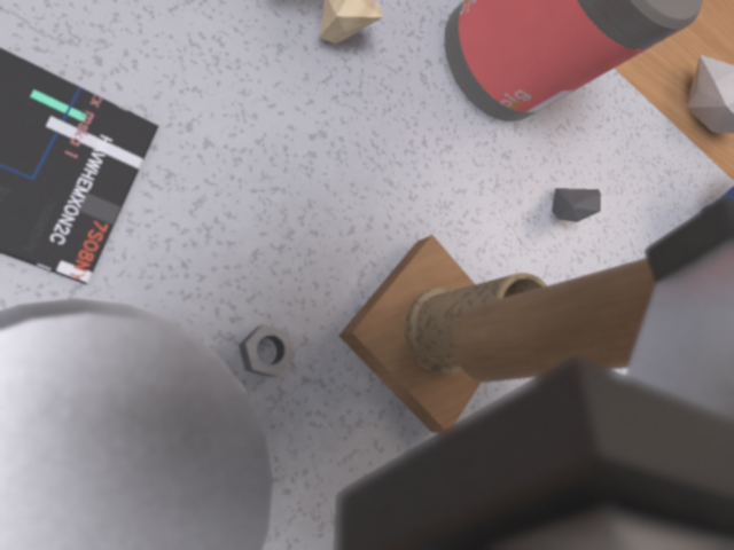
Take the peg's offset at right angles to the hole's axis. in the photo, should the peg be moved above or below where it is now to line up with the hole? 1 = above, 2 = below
1
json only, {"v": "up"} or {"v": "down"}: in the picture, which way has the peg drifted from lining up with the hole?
{"v": "down"}
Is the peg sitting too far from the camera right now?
No
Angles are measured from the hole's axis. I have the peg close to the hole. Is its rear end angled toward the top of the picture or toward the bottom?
Top
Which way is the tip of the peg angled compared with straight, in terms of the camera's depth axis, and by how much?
Away from the camera, 2°
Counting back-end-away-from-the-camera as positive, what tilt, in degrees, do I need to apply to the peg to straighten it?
2 degrees
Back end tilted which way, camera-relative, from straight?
Toward the camera.
